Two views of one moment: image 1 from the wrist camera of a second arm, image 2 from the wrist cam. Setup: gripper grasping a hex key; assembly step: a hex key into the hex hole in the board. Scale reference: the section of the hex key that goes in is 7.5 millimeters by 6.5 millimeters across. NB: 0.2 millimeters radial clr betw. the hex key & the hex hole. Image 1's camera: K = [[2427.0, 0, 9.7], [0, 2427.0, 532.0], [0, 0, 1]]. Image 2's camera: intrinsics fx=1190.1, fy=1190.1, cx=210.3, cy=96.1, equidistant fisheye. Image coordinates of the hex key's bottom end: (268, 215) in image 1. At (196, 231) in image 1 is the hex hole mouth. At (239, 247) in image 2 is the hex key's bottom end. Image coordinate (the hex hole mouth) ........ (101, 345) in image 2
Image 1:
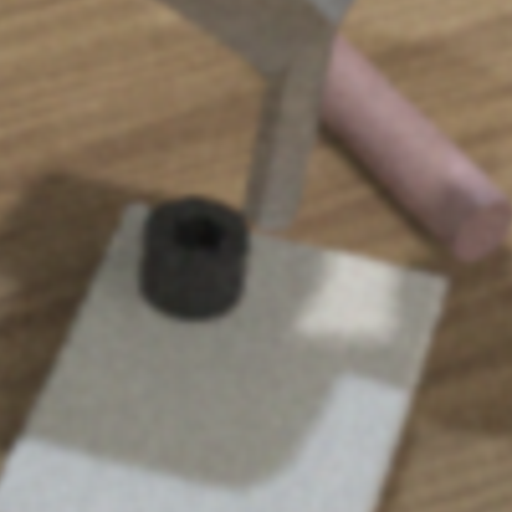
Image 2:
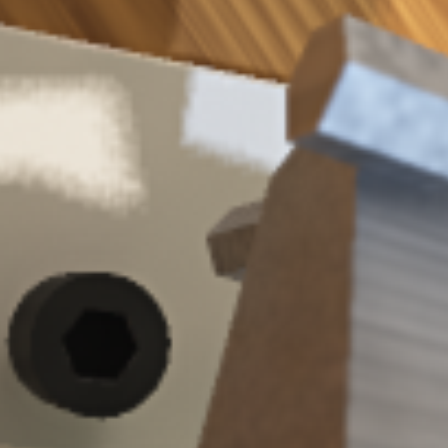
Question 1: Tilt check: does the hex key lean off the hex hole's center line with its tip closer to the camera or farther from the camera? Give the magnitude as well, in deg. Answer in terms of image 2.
Unclear from this view: somewhere between 6.0° closer and 23.0° farther. A closer look or another angle would help.
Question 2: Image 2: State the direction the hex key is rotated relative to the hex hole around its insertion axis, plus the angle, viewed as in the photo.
clockwise, 8.6°
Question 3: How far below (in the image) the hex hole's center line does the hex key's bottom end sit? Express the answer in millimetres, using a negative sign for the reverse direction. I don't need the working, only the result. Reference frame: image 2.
-10.1
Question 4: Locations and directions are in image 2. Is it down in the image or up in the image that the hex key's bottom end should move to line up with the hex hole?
Down
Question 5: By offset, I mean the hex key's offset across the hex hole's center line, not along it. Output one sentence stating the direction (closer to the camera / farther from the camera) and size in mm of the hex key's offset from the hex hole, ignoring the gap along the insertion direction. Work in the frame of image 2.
The hex key is 9.2 mm farther from the camera.
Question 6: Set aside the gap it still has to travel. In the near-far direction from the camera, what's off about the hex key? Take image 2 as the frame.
It's too far from the camera.
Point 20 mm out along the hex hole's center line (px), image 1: (209, 116)
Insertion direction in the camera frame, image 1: [-0.02, 0.66, 0.75]
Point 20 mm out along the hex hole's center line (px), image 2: (171, 357)
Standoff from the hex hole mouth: 13.1 mm
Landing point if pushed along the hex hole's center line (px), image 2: (188, 251)
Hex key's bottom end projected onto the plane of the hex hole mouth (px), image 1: (258, 289)
